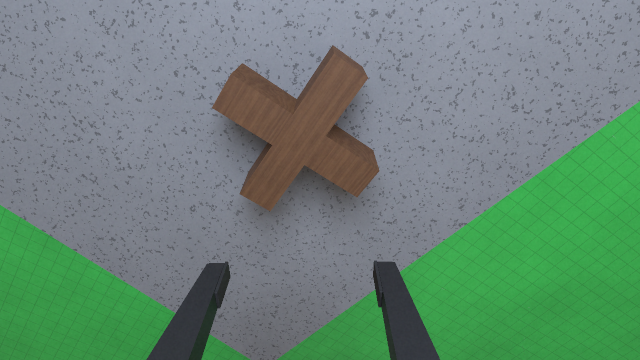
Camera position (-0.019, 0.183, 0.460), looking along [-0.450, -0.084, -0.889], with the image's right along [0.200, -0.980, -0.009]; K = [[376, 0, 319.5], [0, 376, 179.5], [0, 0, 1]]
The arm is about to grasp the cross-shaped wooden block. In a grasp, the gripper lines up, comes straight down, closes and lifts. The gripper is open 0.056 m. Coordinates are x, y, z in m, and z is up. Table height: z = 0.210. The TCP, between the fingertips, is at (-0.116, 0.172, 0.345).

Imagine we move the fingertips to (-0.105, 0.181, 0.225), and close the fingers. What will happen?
It's held firmly, and lifts cleanly.
